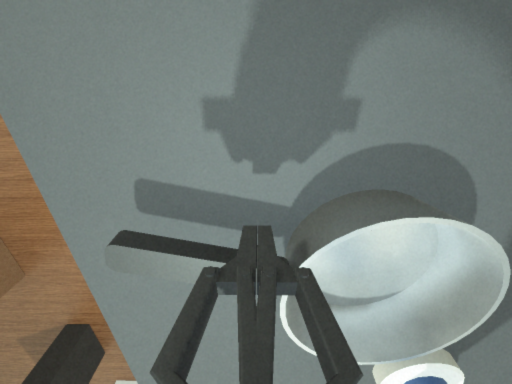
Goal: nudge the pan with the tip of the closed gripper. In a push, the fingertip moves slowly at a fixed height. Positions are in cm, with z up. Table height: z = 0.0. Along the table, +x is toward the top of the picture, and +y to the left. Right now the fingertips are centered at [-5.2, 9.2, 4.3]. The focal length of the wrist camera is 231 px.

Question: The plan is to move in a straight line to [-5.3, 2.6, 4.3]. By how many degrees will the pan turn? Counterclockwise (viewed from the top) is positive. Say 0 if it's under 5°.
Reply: -21

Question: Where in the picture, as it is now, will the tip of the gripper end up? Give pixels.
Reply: [376, 232]

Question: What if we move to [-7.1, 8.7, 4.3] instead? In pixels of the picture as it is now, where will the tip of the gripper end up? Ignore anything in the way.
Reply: [266, 257]

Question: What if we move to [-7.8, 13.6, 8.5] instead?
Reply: [159, 335]

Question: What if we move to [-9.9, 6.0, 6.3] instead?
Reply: [313, 319]

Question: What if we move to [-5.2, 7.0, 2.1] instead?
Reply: [292, 211]

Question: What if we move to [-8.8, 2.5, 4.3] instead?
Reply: [363, 278]

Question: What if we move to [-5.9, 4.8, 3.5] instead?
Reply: [331, 234]

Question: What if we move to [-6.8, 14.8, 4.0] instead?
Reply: [163, 249]
